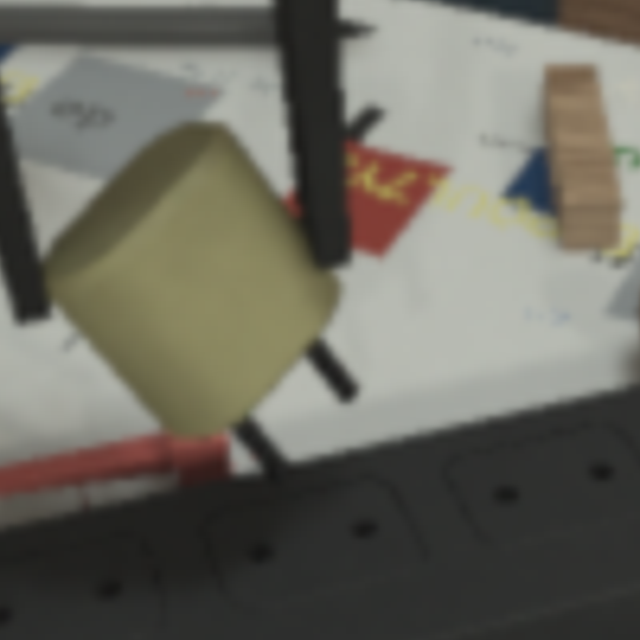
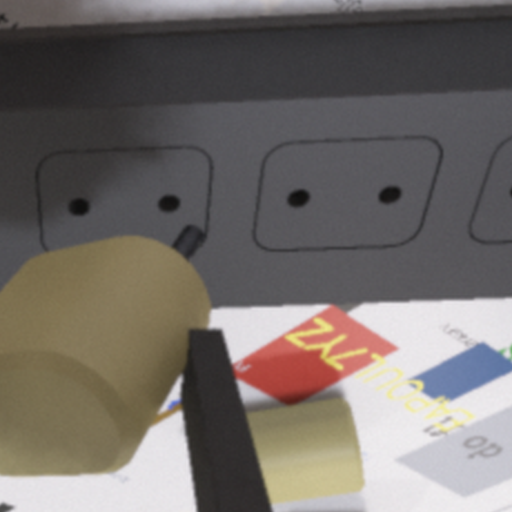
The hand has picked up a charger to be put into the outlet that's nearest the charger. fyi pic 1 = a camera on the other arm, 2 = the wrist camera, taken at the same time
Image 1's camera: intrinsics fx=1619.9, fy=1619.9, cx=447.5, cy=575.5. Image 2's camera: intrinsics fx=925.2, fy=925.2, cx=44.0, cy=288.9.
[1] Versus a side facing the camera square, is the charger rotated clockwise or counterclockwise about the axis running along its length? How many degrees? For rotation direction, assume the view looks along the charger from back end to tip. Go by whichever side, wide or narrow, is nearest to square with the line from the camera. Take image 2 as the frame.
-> Clockwise, 35°
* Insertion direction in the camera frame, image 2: [0.00, -0.68, 0.73]
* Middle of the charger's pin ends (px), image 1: (318, 435)
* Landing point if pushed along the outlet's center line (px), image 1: (327, 518)
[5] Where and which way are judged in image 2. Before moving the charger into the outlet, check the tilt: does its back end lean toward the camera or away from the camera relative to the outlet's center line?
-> Toward
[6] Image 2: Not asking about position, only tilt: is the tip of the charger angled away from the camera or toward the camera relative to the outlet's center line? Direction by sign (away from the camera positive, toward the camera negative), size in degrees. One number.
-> 9
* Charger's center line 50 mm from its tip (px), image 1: (144, 217)
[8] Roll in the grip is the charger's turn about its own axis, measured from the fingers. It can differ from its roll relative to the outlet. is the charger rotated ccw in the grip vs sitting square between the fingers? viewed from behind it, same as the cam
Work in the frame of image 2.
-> yes
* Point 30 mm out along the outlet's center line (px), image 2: (133, 304)
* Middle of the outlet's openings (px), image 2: (123, 205)
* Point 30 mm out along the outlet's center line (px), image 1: (295, 401)
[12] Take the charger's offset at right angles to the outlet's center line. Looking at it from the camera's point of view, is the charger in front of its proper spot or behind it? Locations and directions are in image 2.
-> front
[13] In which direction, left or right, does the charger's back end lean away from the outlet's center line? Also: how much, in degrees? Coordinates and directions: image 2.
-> Left, 26°
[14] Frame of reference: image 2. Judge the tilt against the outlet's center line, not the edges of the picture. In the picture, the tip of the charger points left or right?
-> right
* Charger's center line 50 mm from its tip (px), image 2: (30, 408)
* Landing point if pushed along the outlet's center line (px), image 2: (144, 185)
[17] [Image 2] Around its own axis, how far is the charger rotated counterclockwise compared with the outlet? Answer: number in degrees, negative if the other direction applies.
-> 28
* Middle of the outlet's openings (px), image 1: (312, 540)
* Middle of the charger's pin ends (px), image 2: (151, 242)
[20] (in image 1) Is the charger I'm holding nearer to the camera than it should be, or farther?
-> It's farther than it should be.
